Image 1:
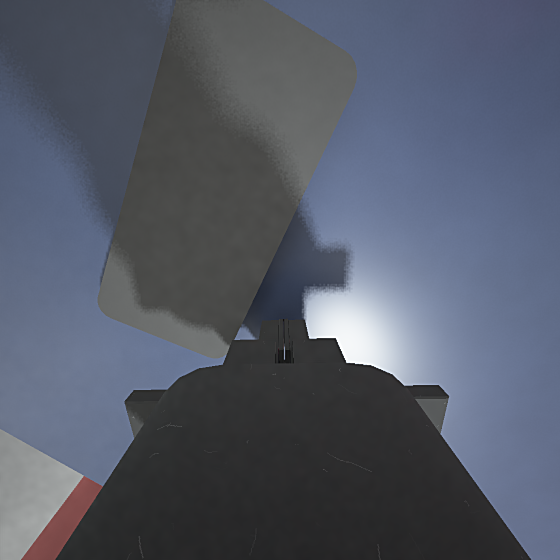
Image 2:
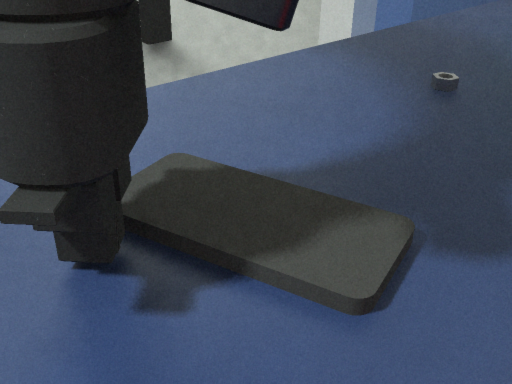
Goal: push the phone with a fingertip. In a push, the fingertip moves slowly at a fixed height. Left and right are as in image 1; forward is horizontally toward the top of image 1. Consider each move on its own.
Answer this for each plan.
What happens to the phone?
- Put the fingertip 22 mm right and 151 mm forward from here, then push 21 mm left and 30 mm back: It slides along with almost no turn.
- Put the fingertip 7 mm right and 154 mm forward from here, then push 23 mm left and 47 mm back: It slides along with almost no turn.
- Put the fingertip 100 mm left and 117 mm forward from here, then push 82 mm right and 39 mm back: It slides, and turns clockwise by about 30° (seen from above).
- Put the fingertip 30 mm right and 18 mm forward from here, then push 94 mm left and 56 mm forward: It slides, and turns clockwise by about 35° (seen from above).
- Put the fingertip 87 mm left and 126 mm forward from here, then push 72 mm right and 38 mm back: It slides, and turns clockwise by about 35° (seen from above).
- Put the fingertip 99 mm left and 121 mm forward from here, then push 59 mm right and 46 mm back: It slides along with almost no turn.
